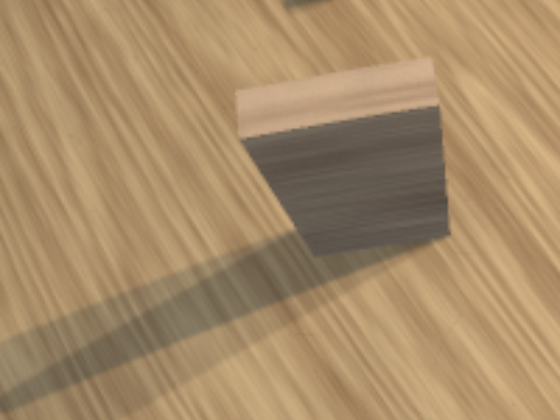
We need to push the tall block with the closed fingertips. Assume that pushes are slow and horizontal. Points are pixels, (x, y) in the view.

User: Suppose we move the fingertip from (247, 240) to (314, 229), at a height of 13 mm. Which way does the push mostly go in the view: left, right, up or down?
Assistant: right

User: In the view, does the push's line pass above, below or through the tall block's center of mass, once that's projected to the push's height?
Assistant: Through it

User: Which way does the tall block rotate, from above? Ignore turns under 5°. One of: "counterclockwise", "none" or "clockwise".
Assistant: none
